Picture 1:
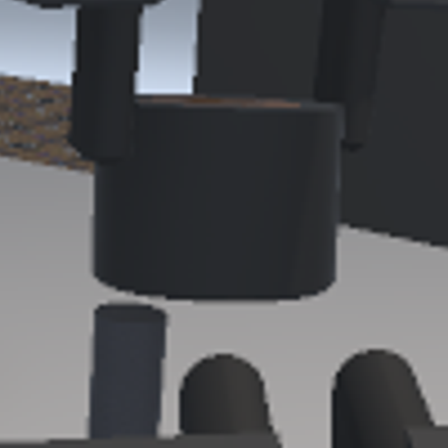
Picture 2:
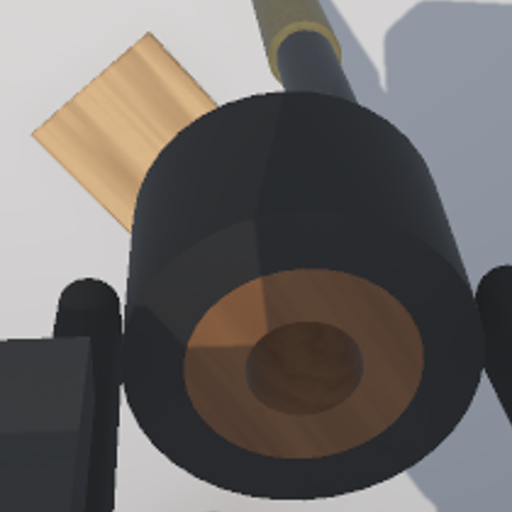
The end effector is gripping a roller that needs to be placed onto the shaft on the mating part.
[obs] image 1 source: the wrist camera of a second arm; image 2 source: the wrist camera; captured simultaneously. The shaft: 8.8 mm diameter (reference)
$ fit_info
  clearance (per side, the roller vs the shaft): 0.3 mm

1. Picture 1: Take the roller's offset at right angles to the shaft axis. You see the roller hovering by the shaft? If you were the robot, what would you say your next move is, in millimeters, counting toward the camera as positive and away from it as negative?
+1.8 mm
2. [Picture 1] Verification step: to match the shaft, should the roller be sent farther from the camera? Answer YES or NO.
NO
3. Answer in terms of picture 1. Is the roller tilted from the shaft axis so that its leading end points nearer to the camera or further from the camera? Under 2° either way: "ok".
Nearer
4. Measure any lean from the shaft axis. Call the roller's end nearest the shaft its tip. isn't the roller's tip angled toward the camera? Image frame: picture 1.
yes
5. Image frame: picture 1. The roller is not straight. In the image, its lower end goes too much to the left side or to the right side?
right
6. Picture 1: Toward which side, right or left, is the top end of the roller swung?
left
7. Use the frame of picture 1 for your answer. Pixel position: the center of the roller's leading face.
(213, 282)
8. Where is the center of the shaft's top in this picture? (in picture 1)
(130, 312)
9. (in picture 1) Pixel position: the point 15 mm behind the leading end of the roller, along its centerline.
(217, 157)
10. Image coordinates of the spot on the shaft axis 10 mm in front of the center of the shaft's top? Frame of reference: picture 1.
(136, 231)
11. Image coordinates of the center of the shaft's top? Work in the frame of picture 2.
(372, 243)
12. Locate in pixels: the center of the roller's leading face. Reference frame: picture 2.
(287, 227)
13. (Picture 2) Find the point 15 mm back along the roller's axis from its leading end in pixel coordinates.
(298, 320)
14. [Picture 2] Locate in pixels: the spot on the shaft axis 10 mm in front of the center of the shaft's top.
(388, 290)
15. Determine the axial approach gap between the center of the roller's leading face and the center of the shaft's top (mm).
4.0
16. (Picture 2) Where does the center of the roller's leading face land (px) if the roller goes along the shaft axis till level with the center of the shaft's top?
(283, 210)
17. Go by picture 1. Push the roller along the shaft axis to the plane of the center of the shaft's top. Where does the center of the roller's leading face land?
(210, 314)
